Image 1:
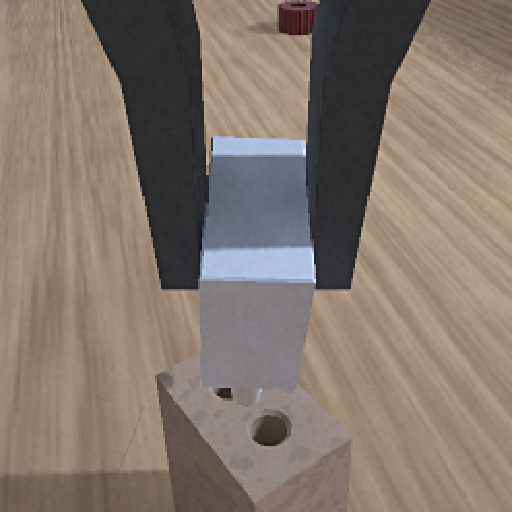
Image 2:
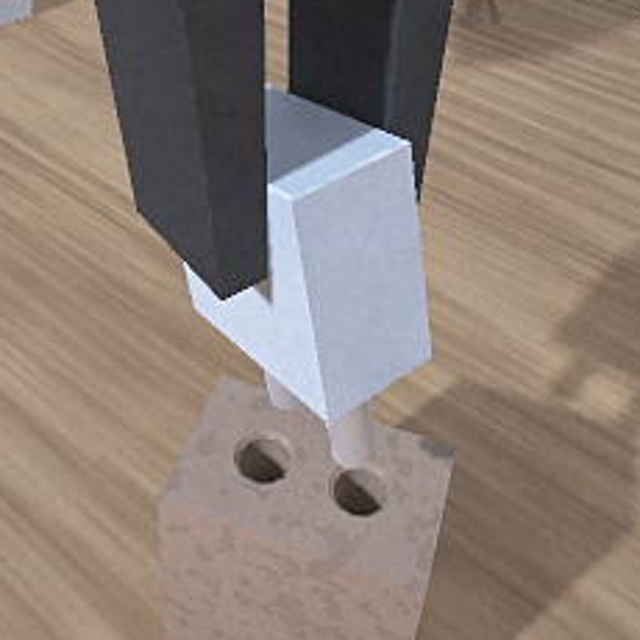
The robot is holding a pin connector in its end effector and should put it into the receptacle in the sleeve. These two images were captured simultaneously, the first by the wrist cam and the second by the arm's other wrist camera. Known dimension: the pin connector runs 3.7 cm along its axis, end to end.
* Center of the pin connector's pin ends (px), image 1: [247, 359]
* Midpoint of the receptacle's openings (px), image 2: [312, 471]
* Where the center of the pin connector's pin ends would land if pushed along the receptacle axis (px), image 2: [314, 476]
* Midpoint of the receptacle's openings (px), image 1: [248, 404]
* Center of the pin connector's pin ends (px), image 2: [320, 422]
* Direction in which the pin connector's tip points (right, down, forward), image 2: [0.15, 0.89, 0.43]
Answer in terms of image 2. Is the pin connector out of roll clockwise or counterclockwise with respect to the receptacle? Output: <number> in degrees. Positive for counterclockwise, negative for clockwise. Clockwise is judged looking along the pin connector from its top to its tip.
-35.3
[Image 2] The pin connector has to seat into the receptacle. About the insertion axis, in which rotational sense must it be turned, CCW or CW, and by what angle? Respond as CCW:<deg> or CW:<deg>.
CCW:35.3
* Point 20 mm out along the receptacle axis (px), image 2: [324, 357]
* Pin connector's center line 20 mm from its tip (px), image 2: [295, 276]
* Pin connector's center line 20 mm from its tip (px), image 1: [252, 284]
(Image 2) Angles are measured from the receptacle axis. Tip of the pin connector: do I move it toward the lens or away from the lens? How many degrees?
Away from the lens, 7.1°
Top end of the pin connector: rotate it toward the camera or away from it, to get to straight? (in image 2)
Toward
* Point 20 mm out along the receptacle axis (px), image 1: [243, 316]
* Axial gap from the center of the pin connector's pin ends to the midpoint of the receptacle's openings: 10 mm
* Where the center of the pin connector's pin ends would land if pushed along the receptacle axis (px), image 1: [249, 401]
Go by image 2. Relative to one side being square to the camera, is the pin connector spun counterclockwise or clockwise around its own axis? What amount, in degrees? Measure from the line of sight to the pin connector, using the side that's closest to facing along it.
30.4° counterclockwise
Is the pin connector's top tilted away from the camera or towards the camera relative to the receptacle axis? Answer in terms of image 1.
Towards
